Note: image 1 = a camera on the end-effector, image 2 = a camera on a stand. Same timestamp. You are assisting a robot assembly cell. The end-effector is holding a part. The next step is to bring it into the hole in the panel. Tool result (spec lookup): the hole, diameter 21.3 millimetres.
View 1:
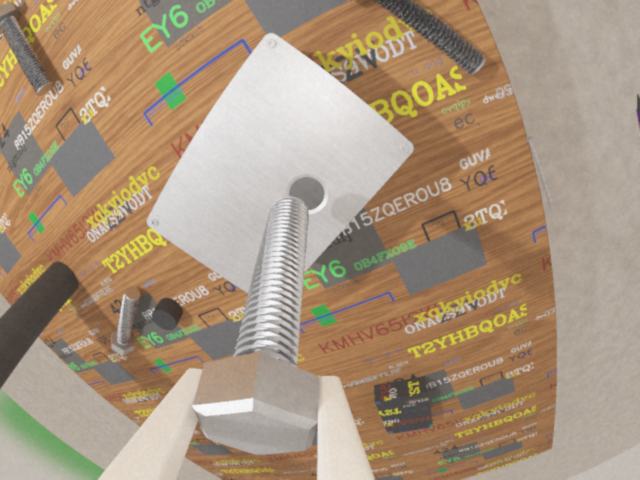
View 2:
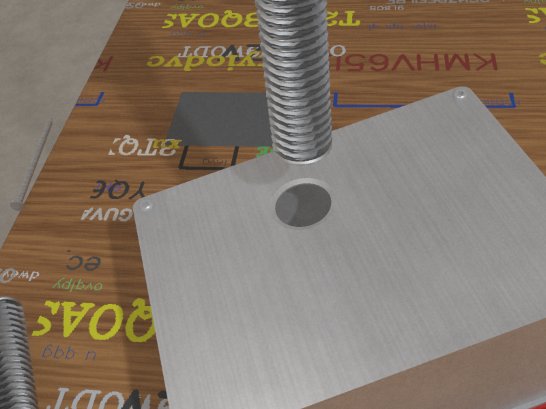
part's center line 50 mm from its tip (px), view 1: [278, 278]
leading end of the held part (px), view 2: [302, 148]
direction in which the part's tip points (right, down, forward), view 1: [0.02, -0.57, 0.82]
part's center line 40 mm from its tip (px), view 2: [293, 37]
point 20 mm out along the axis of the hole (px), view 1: [305, 206]
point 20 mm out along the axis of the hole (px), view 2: [293, 166]
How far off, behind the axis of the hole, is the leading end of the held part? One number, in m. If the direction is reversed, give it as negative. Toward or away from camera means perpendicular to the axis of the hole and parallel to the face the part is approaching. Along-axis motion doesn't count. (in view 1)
0.000
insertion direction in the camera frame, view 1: [0.00, -0.44, 0.90]
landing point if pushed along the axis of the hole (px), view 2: [317, 212]
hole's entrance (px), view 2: [302, 203]
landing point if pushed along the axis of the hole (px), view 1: [294, 192]
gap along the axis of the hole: 0.033 m
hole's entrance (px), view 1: [306, 194]
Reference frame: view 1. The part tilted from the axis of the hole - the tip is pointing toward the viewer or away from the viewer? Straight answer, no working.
toward
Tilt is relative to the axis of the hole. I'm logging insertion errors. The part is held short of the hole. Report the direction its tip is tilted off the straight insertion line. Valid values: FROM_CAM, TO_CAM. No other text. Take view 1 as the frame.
TO_CAM
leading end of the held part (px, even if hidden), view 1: [289, 212]
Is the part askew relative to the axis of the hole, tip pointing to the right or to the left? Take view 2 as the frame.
left
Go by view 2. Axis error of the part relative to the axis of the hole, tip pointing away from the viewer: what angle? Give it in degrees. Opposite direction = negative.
-6
